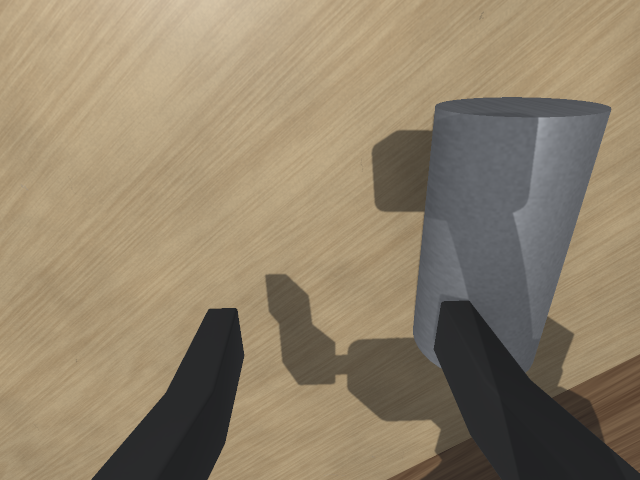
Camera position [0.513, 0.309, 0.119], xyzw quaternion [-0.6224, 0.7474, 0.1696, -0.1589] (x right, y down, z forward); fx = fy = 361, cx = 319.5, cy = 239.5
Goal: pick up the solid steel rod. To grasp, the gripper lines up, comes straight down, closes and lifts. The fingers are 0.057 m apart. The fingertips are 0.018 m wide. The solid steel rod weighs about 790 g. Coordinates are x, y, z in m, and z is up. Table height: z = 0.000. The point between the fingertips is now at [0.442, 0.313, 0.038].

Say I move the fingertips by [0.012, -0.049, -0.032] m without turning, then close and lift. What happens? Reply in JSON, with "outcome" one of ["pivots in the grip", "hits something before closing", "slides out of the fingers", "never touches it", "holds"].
{"outcome": "holds"}

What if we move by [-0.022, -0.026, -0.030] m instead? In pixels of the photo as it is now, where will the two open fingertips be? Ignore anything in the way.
[336, 312] and [482, 308]

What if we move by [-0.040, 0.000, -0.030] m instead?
[279, 356] and [416, 352]

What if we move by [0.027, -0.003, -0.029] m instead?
[243, 209] and [416, 204]

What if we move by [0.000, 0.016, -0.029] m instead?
[212, 286] and [369, 281]
